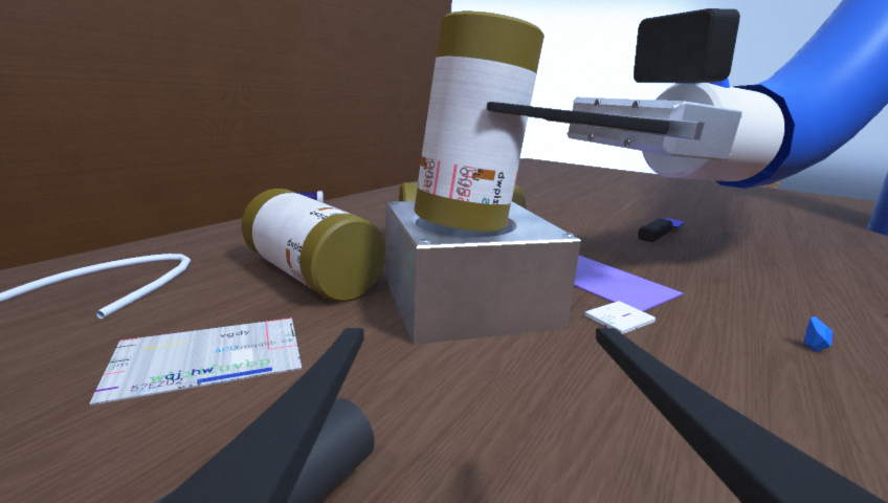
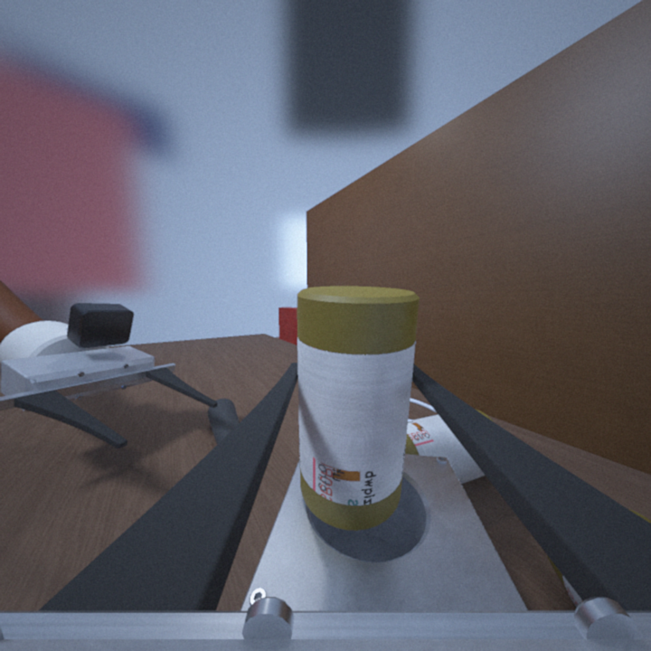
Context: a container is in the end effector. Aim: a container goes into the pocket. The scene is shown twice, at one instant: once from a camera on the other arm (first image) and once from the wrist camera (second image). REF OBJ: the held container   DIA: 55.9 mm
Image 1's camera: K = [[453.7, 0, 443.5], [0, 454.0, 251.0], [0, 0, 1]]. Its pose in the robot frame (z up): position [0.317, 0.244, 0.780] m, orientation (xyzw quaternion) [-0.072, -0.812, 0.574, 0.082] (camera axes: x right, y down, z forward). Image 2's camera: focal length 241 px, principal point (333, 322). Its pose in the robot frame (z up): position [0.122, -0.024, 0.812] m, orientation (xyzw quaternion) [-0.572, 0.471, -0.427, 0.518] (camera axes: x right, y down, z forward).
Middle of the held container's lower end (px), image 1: (459, 220)
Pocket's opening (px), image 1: (464, 221)
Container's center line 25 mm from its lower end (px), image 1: (466, 178)
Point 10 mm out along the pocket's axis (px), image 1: (465, 205)
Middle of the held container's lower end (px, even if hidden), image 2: (349, 481)
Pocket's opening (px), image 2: (365, 497)
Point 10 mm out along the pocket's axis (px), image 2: (366, 479)
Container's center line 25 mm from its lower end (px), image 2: (351, 442)
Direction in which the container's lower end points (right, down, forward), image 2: [-0.02, 0.98, 0.22]
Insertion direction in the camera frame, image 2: [0.00, 1.00, 0.10]
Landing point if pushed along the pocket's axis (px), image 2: (349, 486)
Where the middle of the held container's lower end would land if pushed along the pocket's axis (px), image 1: (459, 225)

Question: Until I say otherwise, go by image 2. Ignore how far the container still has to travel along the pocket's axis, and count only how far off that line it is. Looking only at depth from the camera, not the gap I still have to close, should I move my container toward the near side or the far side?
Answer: Toward the near side.

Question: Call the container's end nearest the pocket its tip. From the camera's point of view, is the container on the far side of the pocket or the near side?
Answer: The far side

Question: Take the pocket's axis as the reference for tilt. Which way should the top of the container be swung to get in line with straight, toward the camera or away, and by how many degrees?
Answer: Away from the camera, 7°

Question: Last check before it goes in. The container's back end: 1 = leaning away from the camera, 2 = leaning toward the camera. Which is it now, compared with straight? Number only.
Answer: 2

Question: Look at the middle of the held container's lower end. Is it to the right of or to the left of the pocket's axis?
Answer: Left

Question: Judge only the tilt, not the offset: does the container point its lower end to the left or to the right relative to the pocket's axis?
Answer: Left

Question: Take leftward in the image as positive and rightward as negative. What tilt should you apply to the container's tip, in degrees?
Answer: -2°
